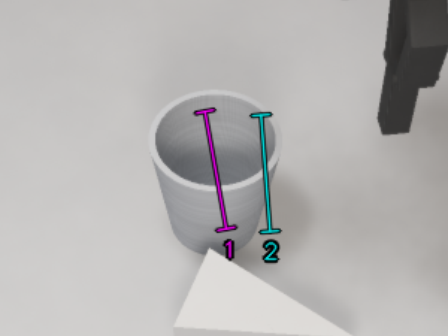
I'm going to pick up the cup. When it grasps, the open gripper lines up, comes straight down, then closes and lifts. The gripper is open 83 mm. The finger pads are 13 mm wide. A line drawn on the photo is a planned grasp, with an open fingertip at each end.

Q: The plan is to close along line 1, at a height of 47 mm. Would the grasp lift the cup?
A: Yes
